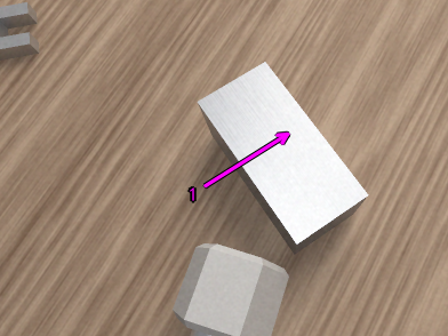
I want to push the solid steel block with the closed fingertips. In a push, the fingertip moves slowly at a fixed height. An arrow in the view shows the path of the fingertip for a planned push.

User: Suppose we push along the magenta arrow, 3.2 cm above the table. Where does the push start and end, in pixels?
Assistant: From (205, 185) to (287, 134)

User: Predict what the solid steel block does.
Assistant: It slides, and turns clockwise by about 20° (seen from above).
